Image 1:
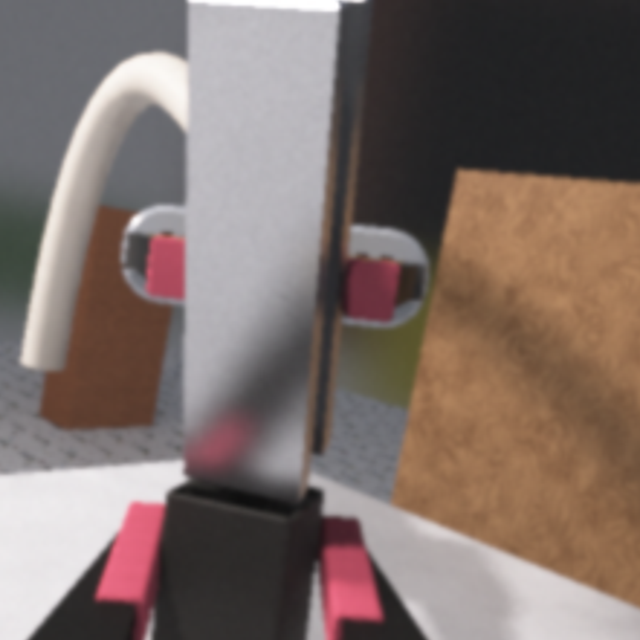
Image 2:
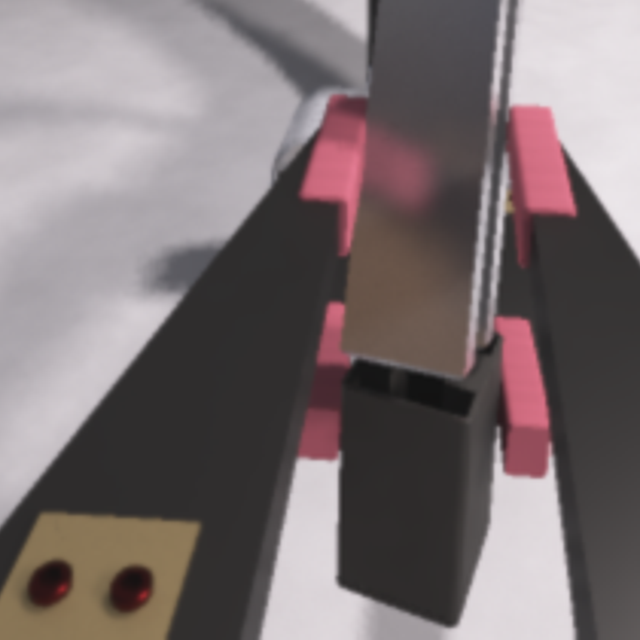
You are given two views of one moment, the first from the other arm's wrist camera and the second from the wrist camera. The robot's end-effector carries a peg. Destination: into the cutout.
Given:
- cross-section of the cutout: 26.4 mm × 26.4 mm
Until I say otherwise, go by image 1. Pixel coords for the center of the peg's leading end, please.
[259, 462]

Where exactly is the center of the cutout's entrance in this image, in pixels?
[248, 490]

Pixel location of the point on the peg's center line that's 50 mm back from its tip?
[270, 254]

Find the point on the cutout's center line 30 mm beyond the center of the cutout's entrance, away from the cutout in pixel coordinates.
[264, 356]

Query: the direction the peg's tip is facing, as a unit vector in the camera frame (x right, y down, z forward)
[-0.03, 0.90, 0.43]

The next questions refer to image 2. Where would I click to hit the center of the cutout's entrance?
[425, 357]

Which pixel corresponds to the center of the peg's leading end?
[418, 349]

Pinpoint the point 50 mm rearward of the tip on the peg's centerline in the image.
[443, 109]

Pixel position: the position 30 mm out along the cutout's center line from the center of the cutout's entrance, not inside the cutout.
[432, 235]

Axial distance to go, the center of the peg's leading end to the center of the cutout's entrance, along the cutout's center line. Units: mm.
6 mm

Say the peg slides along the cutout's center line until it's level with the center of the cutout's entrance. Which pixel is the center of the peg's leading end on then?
[417, 371]

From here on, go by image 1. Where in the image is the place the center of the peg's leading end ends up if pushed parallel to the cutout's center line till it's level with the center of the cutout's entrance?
[256, 486]

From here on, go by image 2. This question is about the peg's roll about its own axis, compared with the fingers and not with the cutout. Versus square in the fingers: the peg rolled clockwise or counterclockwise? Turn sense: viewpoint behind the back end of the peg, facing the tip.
clockwise

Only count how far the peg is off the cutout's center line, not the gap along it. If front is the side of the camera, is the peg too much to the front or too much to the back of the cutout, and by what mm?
Too much to the front, 4 mm.

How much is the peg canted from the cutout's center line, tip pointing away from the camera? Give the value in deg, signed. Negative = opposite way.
-20

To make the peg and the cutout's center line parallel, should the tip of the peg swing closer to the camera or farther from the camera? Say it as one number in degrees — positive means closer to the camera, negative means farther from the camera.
-20

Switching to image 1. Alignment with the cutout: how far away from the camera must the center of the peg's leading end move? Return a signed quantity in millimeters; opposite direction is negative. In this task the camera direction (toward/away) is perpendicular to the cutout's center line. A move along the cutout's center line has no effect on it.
-4

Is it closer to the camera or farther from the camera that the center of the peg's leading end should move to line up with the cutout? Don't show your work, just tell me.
closer

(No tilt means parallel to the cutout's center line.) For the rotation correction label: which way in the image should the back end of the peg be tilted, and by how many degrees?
Right, 3°

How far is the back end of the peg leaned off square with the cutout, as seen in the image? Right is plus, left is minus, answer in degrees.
-3°

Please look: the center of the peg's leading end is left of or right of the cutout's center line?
right
